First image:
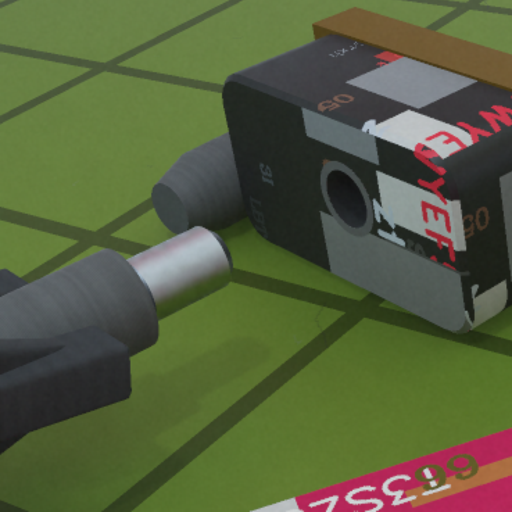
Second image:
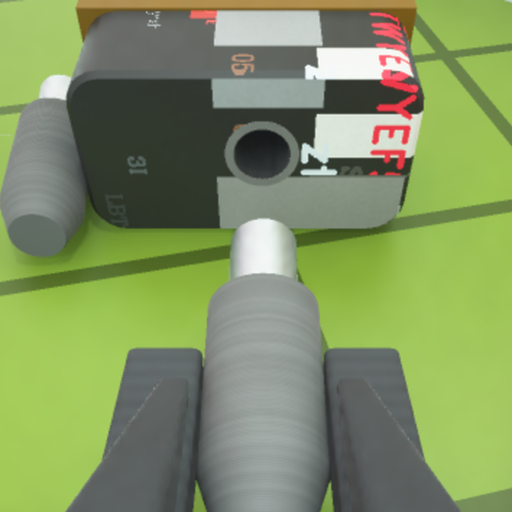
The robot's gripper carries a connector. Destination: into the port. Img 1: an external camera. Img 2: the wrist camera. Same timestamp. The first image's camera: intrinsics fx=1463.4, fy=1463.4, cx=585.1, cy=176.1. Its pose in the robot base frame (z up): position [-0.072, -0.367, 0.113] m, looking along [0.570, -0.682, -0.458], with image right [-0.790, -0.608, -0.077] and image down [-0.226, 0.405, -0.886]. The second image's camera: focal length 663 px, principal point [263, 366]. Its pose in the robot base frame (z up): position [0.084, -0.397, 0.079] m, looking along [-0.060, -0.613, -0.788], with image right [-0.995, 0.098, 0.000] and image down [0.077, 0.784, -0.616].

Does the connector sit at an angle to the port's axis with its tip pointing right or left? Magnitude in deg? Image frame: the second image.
0°
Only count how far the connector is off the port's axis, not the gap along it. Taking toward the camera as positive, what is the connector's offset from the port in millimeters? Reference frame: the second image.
1.6 mm
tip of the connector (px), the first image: [218, 252]
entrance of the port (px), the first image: [346, 199]
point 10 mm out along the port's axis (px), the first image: [290, 227]
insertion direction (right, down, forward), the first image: [0.68, -0.38, 0.62]
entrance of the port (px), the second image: [262, 154]
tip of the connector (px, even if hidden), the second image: [263, 238]
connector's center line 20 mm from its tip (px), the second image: [263, 350]
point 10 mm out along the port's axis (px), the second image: [261, 194]
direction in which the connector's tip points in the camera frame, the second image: [0.00, -0.79, 0.62]
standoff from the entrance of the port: 2.18 cm
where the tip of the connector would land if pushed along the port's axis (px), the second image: [263, 146]
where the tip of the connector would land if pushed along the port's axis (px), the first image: [346, 190]
